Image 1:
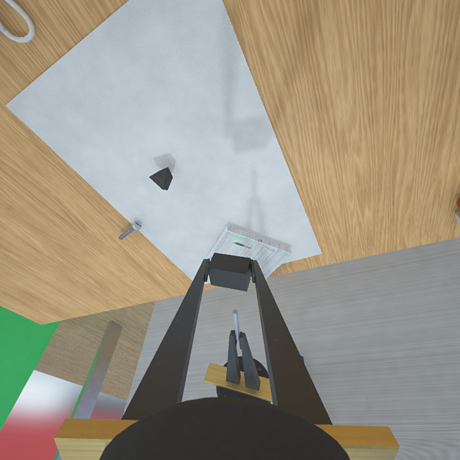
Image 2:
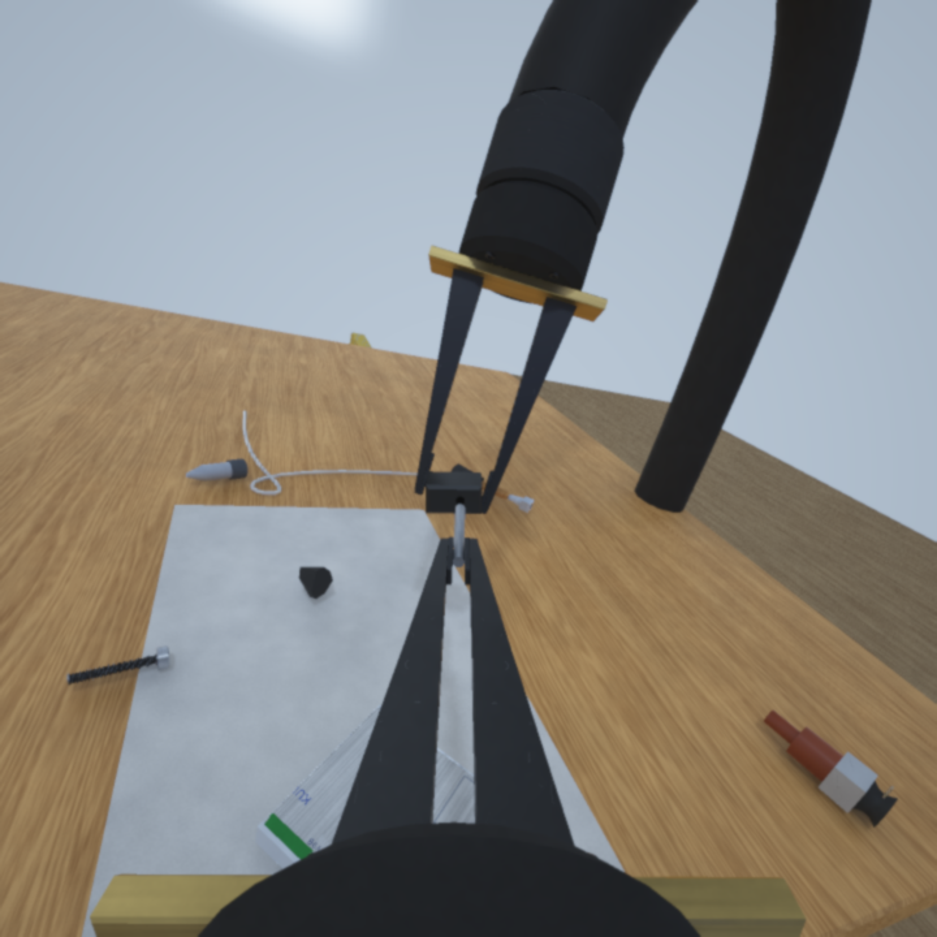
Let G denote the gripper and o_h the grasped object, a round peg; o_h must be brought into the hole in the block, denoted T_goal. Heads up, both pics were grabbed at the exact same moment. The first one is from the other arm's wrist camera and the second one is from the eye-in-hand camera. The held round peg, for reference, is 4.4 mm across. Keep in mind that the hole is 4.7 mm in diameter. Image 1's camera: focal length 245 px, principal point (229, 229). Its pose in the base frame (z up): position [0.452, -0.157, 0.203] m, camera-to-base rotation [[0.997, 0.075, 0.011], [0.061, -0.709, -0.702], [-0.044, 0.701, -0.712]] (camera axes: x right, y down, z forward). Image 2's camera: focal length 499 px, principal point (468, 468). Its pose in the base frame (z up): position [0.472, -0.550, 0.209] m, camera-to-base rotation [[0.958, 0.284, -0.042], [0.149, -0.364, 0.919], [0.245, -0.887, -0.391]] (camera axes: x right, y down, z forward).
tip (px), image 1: (235, 311)
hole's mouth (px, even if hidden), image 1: (235, 282)
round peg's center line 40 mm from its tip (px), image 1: (237, 334)
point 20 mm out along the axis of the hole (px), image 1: (237, 297)
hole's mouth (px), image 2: (460, 500)
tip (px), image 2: (460, 508)
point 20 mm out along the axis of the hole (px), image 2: (459, 517)
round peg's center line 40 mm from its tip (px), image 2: (458, 552)
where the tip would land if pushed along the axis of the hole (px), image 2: (460, 485)
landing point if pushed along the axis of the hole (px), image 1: (232, 291)
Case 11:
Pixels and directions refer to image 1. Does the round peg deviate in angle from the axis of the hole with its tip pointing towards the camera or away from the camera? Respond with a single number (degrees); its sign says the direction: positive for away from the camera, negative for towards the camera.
0
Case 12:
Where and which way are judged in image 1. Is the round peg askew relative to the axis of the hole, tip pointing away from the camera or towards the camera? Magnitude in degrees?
0°
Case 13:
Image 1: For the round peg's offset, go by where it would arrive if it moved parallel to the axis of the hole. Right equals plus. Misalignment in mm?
-2.9 mm
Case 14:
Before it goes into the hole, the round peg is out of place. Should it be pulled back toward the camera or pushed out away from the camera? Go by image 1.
Pushed out
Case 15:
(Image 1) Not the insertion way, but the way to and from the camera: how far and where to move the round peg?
7.9 mm farther from the camera
